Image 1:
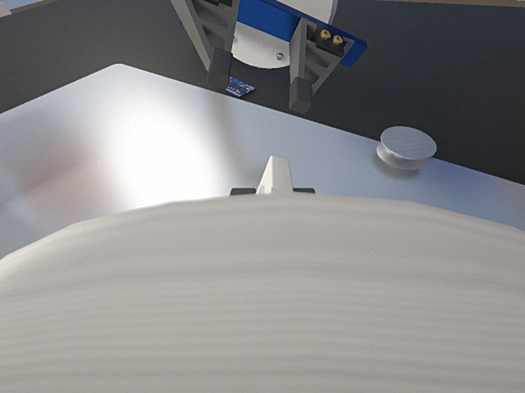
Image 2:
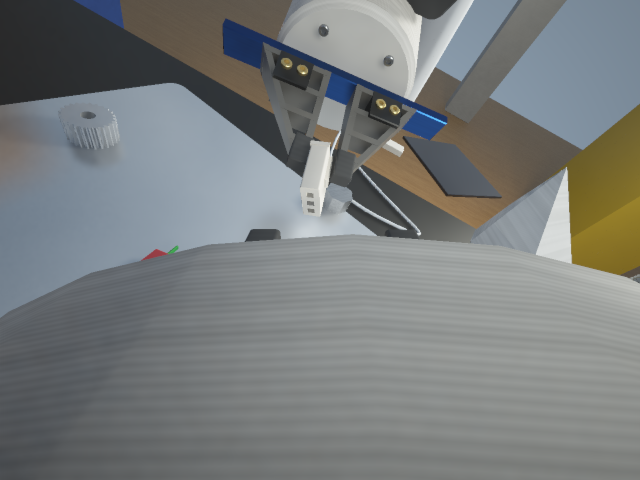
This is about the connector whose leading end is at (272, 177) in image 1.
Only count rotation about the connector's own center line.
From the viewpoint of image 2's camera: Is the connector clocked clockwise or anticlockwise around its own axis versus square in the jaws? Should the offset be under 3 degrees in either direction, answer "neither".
anticlockwise
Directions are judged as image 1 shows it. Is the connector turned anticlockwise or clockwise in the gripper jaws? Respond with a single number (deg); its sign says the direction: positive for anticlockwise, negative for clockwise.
-19
